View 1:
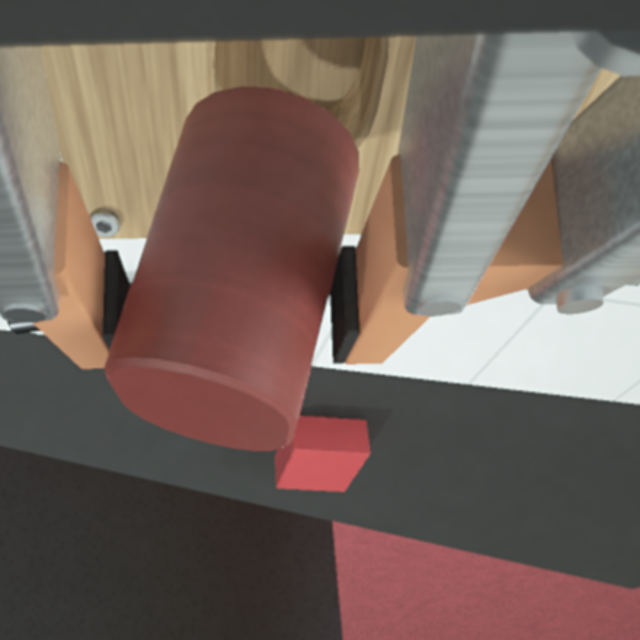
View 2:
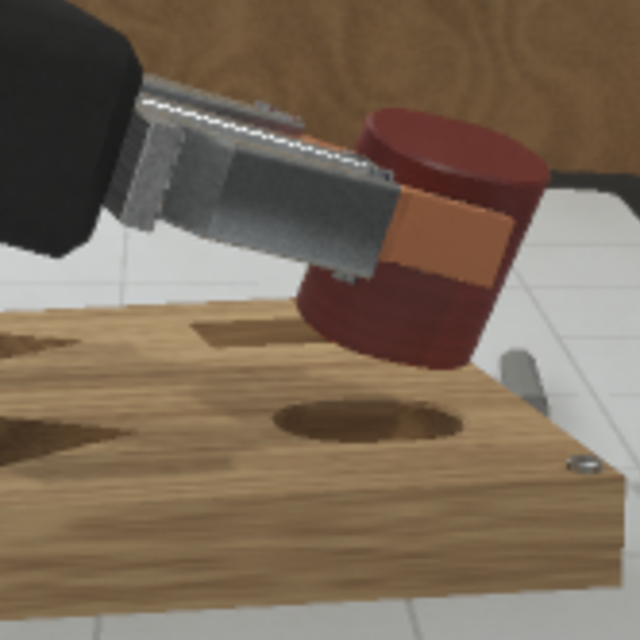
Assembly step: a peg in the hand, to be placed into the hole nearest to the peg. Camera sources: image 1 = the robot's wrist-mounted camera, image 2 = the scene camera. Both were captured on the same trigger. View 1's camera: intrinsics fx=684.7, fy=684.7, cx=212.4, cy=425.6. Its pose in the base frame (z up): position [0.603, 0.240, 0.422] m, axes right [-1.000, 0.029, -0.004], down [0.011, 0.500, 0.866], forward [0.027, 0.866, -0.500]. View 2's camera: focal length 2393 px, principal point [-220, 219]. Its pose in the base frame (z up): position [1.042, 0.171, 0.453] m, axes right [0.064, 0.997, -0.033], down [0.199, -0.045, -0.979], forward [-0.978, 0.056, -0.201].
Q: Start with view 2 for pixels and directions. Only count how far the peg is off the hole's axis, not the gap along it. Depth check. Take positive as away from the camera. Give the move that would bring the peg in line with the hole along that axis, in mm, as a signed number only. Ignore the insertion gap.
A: +4.4

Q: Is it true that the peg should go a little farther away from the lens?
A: Yes
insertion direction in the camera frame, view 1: [0.00, -0.87, 0.50]
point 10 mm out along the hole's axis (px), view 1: [298, 126]
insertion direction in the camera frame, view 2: [0.03, 0.98, 0.20]

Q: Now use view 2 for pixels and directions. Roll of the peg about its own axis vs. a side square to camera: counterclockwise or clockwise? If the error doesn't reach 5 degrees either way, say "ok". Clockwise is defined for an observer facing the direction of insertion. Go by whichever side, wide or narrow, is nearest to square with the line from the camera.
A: counterclockwise
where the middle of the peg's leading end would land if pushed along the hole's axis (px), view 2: [380, 426]
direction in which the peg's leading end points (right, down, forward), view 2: [-0.24, 0.87, 0.43]
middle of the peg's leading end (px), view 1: [271, 168]
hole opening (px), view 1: [295, 88]
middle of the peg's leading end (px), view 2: [382, 330]

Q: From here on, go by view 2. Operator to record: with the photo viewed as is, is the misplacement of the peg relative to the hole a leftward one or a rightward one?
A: Rightward

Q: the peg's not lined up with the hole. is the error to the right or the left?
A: to the right
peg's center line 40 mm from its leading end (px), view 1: [203, 405]
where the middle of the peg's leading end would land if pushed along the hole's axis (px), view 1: [266, 91]
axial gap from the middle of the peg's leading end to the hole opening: 19.5 mm

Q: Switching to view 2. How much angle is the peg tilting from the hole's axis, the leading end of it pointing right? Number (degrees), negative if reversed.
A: -19

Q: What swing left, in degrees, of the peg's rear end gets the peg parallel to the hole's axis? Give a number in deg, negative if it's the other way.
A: +19
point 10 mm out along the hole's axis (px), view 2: [371, 371]

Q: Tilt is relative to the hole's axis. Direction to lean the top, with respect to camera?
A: Away from the camera.

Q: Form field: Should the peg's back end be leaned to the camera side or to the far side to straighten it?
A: The back end should be leaned 11° to the far side.

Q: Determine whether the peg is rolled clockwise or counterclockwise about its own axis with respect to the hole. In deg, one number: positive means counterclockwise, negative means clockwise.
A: 0
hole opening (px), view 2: [370, 420]
